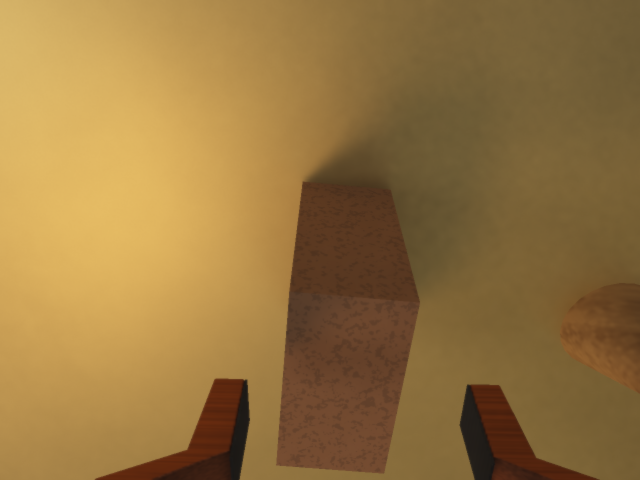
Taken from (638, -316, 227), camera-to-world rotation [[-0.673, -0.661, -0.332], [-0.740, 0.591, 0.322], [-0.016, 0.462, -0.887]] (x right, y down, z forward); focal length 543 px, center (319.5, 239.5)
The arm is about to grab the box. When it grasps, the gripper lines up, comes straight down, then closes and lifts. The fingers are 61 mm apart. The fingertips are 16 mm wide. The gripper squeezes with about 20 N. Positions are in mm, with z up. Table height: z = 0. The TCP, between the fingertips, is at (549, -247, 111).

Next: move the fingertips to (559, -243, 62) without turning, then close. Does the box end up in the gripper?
Yes

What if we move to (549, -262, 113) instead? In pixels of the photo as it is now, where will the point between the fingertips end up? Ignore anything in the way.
(397, 380)

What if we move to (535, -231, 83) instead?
(344, 389)

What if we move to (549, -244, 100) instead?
(347, 380)

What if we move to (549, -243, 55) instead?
(343, 298)

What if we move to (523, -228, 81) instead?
(361, 409)

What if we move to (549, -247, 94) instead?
(353, 364)

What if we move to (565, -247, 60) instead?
(322, 275)
